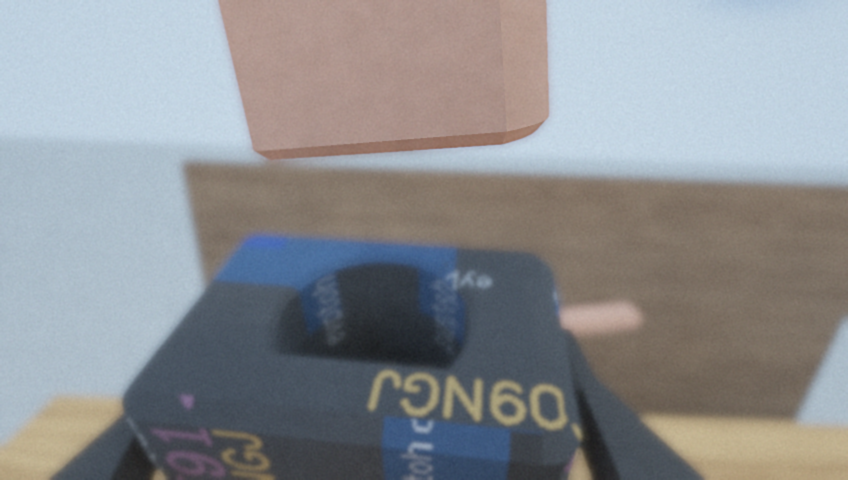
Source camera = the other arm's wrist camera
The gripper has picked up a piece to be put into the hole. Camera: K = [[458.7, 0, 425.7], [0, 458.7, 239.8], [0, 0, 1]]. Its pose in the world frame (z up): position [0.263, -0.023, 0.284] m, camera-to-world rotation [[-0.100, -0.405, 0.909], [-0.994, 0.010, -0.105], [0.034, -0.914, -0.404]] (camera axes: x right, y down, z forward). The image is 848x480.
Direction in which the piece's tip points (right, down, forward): [0.11, 0.94, 0.33]
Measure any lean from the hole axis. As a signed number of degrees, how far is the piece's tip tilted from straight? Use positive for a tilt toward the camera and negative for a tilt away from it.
+16°
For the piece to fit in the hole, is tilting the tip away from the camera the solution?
Yes
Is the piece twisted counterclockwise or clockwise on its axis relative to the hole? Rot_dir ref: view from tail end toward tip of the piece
Clockwise
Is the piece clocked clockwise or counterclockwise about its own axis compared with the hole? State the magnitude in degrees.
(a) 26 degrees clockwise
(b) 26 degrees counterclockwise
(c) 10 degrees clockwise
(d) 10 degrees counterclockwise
c
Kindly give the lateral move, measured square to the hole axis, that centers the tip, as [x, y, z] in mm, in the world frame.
[7.7, 5.1, 1.1]
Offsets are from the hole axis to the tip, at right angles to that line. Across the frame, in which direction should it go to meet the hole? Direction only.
left
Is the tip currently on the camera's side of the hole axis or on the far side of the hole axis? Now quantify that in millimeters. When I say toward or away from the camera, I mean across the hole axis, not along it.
7.9 mm to the camera's side
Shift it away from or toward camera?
Away
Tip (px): x=403, y=141
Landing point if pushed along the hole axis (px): x=411, y=351
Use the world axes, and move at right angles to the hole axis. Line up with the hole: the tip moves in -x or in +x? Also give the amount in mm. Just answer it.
7.7 mm +x
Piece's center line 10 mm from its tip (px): x=389, y=31
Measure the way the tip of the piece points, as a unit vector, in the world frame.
[-0.10, -0.14, -0.99]
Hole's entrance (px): x=373, y=314
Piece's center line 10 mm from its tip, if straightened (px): x=399, y=32
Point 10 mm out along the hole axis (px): x=368, y=260
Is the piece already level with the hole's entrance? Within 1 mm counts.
No
